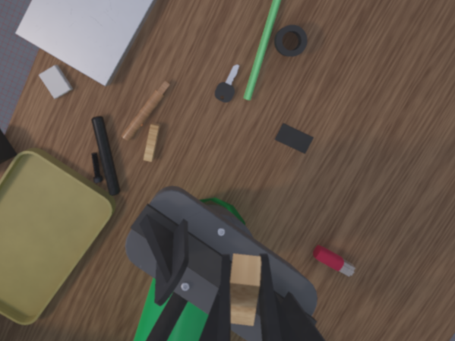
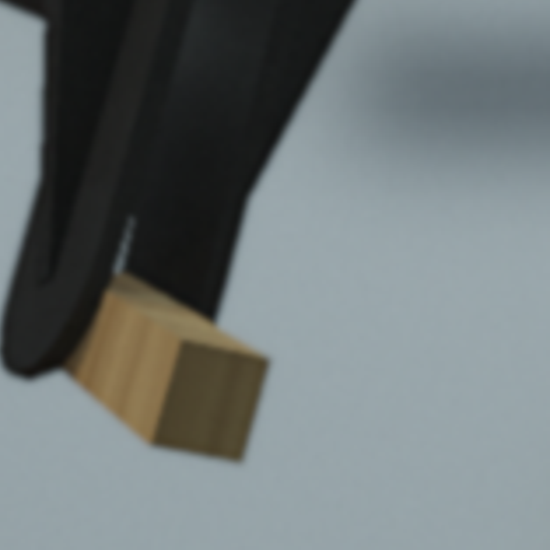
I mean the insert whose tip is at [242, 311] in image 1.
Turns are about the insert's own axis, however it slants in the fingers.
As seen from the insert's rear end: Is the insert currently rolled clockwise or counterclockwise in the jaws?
Clockwise
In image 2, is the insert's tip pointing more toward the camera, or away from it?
Toward
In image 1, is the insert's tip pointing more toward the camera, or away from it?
Away
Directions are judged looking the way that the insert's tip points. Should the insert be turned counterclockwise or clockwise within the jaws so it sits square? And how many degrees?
Counterclockwise, 7°
